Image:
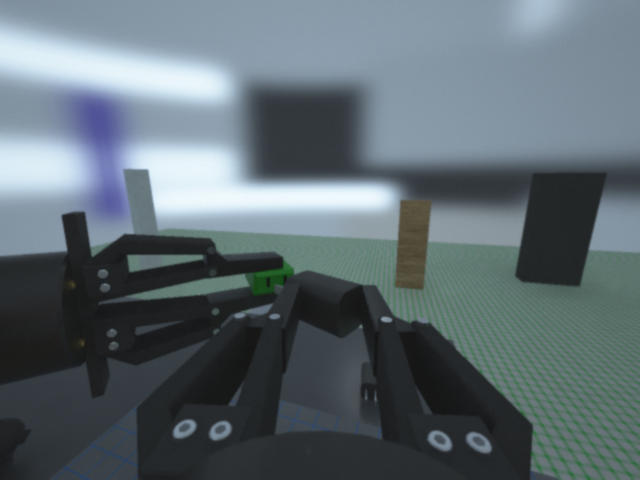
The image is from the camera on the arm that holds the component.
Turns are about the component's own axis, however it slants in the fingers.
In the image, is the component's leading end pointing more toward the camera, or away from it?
away
